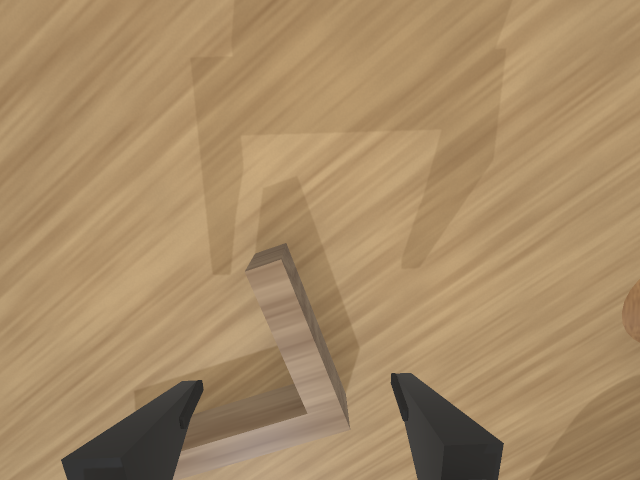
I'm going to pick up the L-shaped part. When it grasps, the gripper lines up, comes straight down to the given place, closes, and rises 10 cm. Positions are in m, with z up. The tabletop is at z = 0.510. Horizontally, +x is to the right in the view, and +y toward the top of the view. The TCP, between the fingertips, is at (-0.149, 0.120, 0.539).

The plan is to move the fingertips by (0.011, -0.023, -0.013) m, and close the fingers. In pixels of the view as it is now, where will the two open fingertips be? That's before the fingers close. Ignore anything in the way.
(241, 407) and (405, 401)

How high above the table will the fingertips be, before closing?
0.017 m

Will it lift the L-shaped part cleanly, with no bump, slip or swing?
Yes.

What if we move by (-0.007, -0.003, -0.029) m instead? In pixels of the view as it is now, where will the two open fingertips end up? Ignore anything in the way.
(209, 349) and (362, 343)
